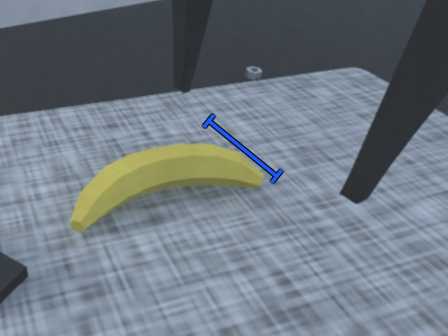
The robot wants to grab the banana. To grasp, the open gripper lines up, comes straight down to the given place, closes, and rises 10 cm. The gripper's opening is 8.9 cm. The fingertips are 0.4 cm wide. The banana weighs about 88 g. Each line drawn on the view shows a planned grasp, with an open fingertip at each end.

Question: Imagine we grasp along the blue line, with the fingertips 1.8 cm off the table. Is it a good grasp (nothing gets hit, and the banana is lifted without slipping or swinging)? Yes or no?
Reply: No
